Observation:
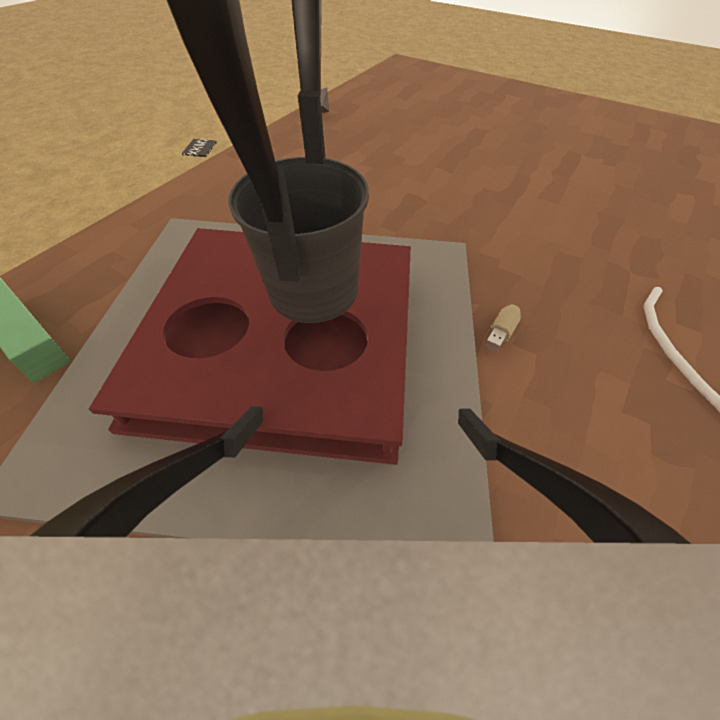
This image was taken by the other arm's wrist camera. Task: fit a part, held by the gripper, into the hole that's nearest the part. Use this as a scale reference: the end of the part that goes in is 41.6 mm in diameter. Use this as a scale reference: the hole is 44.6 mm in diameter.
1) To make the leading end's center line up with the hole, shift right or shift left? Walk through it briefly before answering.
Leading end at x=313, y=289, hole at x=325, y=337
Gap along the axis ≈ 32.0 mm
Pushed straight in, it lands at x=317, y=335
Its miss has a component of 8.0 px left
Scale that way ≈ 1.9 px/mm
Offset = 8.0 / 1.9 = 4.2 mm
So: Right

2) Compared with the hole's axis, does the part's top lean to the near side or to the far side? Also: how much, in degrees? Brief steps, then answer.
If it were straight, the part would be seen about 48° from end-on
It's seen about 47° from end-on
Its top leans 48 - 47 = 1° to the near side, so its leading end points to the far side
So: 1° to the near side

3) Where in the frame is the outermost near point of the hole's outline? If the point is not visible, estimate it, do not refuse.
x=328, y=370

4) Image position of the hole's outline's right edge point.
x=367, y=334

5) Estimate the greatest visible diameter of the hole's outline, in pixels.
84

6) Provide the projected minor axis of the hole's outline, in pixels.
63

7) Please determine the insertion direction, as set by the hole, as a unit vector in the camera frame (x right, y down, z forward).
[-0.03, 0.62, 0.78]

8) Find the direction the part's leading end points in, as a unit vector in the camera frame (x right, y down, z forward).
[0.02, 0.59, 0.81]

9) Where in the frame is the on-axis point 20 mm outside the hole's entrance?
x=324, y=310
